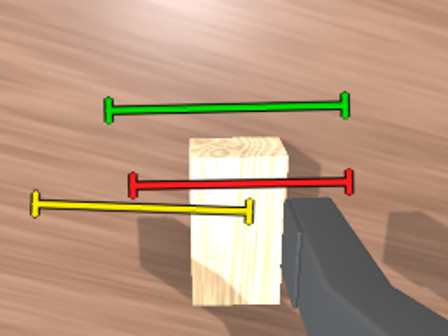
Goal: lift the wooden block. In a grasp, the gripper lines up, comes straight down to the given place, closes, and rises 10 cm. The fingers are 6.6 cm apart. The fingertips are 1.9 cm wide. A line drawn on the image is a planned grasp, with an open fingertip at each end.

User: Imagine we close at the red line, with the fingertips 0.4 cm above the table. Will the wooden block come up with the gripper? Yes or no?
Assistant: Yes
